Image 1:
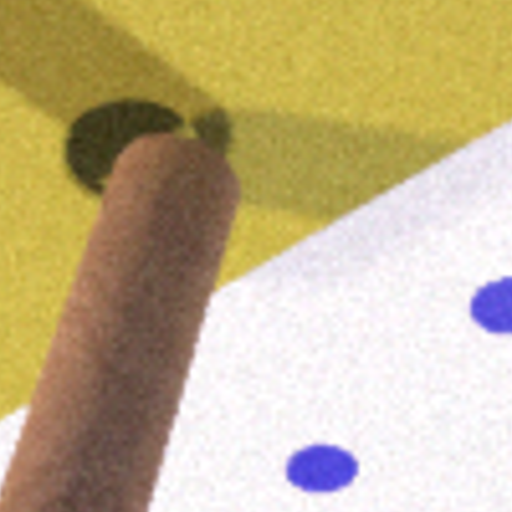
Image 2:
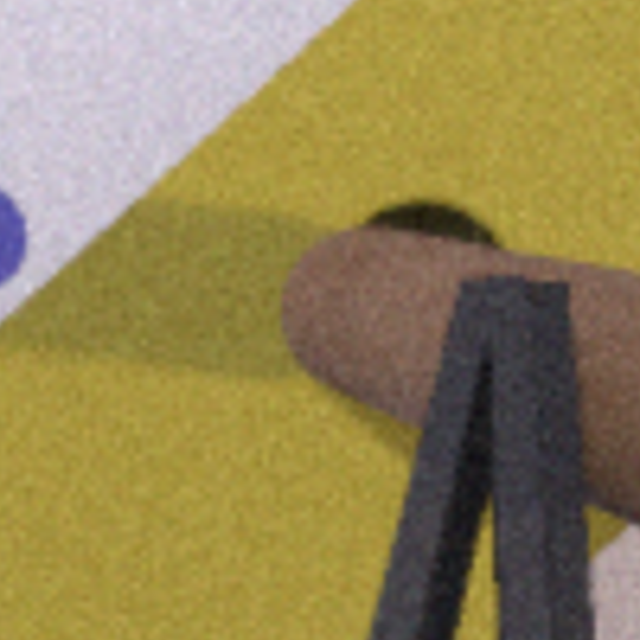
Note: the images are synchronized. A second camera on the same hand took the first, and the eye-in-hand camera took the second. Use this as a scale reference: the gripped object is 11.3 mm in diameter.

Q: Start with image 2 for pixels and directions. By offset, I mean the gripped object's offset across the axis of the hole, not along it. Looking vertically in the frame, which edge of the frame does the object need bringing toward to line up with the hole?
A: The top edge
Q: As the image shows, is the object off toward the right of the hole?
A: No
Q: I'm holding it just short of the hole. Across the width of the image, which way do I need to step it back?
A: To the right.
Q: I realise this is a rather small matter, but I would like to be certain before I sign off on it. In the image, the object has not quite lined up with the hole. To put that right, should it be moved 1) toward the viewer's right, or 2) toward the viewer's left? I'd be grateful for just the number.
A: 1
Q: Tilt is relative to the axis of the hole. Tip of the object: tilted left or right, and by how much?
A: Left by 10.8°
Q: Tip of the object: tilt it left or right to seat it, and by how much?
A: Right by 10.8°
